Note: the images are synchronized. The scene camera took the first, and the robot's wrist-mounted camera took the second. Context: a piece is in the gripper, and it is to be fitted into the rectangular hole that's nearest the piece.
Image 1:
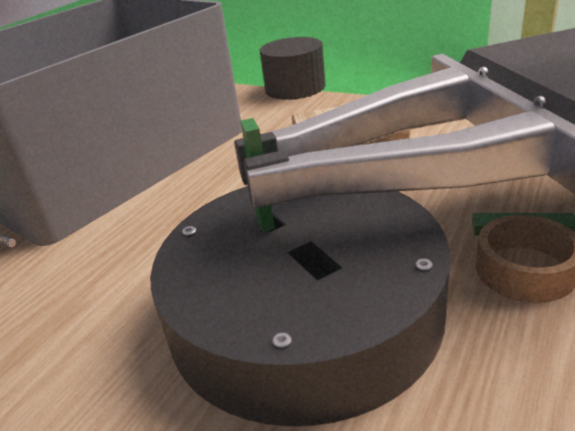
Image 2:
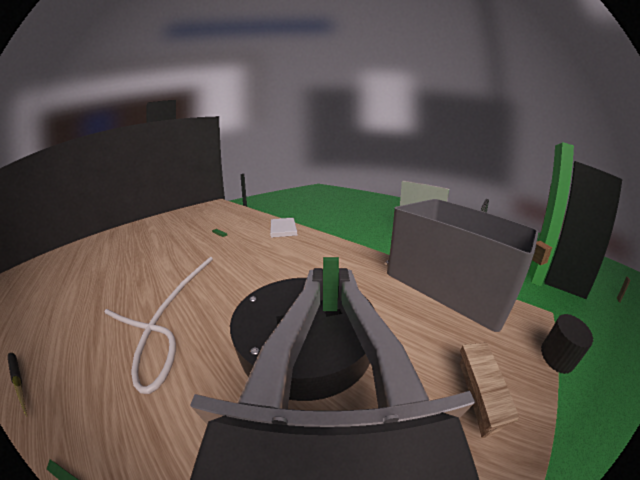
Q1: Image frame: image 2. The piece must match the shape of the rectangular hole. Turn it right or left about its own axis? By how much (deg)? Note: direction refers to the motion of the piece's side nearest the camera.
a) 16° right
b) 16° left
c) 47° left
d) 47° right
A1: a
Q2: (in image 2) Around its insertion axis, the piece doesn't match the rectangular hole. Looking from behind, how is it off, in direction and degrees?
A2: Clockwise by 16°
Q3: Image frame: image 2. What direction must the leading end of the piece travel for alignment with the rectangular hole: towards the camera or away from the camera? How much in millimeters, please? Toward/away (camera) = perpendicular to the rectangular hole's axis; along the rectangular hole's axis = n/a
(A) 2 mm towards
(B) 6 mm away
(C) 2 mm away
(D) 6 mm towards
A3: A
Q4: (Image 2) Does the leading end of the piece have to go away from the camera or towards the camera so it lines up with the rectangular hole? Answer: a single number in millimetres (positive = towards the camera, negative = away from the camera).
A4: 2
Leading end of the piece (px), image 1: (265, 223)
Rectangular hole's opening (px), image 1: (270, 221)
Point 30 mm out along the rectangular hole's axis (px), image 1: (258, 149)
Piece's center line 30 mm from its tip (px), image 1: (253, 150)
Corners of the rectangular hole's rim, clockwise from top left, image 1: (256, 217), (269, 212), (284, 224), (270, 230)
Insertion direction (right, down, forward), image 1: [0.11, 0.83, 0.55]
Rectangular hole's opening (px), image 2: (333, 312)
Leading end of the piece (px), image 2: (330, 308)
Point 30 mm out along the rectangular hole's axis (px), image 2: (334, 275)
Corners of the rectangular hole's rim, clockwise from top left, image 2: (324, 310), (339, 308), (342, 313), (326, 316)
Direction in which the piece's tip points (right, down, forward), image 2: [0.01, 0.92, 0.38]
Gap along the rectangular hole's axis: 1 mm
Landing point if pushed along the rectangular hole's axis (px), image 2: (330, 310)
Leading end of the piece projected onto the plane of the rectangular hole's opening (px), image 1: (266, 225)
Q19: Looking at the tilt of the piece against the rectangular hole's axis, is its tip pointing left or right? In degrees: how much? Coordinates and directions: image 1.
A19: 0°
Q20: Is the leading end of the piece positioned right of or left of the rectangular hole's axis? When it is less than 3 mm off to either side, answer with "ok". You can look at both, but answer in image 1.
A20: ok
